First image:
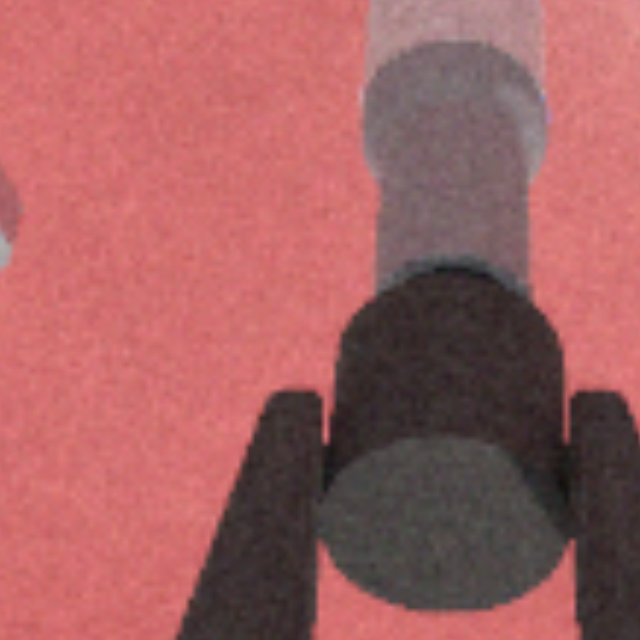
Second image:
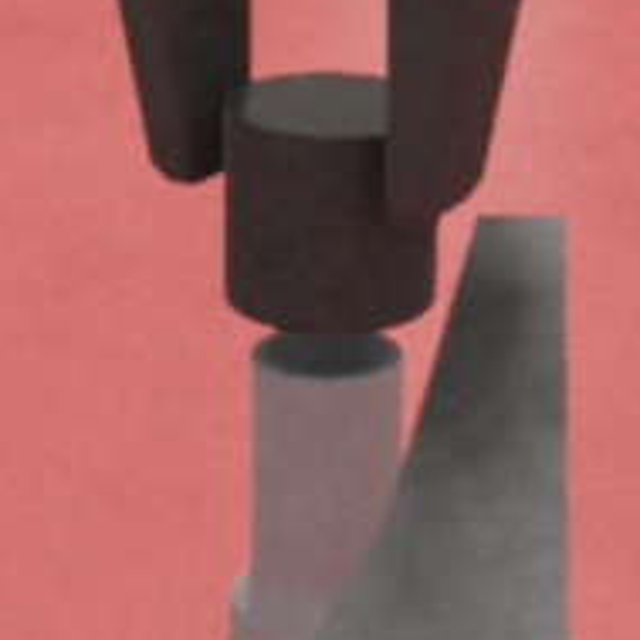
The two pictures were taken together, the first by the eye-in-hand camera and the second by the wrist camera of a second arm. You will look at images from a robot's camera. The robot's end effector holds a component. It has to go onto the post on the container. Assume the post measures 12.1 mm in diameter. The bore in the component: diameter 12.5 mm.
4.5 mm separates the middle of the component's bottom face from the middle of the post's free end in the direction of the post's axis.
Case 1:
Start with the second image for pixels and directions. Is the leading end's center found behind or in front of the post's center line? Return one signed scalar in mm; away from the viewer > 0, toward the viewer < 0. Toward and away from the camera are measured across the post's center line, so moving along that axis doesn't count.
0.1
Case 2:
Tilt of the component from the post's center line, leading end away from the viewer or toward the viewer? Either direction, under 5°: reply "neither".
neither
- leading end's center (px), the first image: [450, 361]
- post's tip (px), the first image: [452, 317]
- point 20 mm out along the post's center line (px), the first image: [450, 523]
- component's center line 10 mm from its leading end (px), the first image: [447, 463]
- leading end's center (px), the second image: [330, 296]
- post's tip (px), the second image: [327, 350]
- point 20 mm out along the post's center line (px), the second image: [329, 106]
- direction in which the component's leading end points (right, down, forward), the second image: [-0.05, 0.93, 0.36]
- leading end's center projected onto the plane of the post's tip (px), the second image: [329, 350]
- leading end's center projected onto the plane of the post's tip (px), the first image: [451, 319]
